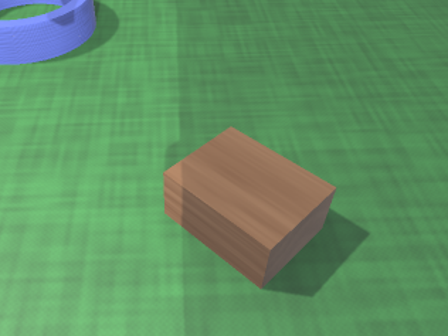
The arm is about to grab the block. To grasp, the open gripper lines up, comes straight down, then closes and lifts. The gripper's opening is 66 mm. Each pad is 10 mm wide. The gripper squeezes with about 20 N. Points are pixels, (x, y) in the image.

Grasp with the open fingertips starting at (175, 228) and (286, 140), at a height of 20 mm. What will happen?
It's held firmly, and lifts cleanly.
